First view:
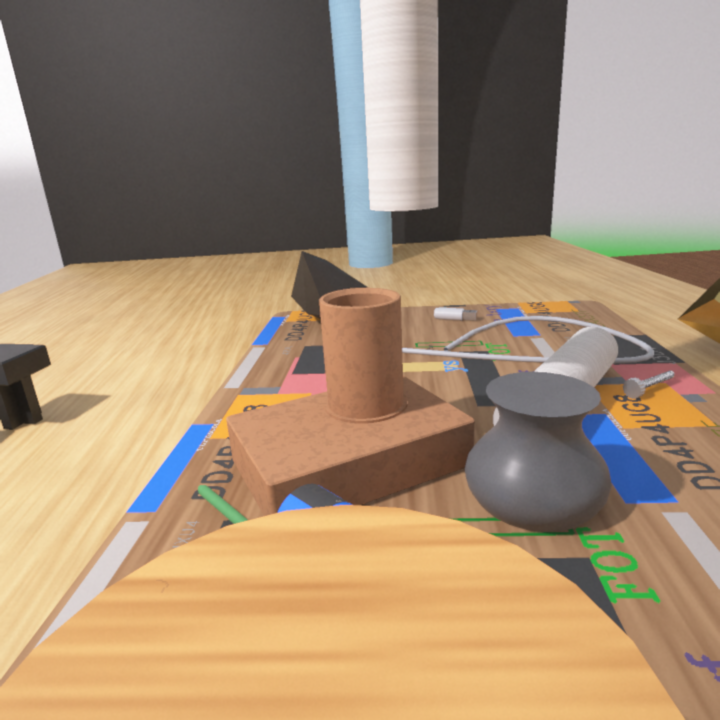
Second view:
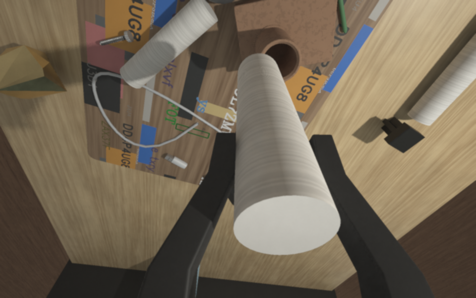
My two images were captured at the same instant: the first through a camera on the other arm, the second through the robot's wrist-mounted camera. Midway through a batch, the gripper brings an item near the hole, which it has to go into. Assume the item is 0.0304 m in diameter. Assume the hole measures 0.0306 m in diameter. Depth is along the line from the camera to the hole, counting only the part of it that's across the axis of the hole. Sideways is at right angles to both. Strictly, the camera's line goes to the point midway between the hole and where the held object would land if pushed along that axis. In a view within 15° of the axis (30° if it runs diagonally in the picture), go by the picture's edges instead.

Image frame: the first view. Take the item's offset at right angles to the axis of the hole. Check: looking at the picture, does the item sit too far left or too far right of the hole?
Too far right
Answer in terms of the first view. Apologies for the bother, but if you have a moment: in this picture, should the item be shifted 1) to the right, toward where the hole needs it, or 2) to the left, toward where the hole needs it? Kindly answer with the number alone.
2
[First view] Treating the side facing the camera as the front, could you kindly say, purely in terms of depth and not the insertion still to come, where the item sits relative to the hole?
Behind it
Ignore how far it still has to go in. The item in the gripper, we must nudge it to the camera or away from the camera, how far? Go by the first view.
To the camera, 4.3 mm.
